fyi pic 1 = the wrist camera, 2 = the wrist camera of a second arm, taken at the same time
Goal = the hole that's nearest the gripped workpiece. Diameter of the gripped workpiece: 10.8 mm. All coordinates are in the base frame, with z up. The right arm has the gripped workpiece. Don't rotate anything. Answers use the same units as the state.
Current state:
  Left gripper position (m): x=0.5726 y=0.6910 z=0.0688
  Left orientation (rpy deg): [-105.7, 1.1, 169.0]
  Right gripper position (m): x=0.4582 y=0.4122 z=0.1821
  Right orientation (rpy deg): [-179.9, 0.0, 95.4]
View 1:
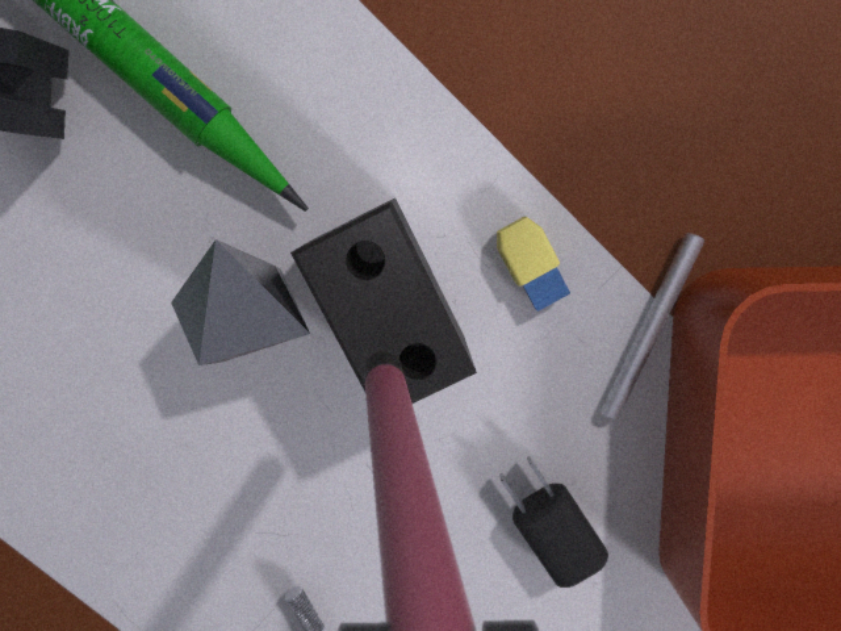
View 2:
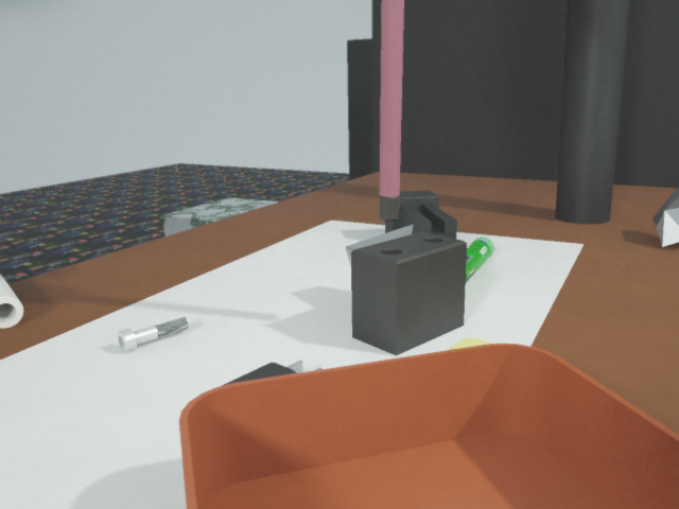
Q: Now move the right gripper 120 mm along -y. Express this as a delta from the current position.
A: x=0.0000 y=-0.1200 z=0.0000
